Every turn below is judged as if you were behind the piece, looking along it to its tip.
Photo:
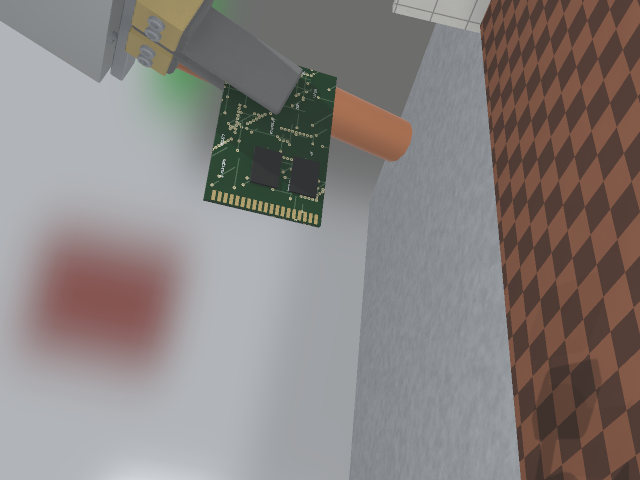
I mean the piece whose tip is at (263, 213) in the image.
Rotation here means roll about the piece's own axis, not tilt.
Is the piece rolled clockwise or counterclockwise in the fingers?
clockwise
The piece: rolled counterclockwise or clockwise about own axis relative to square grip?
clockwise
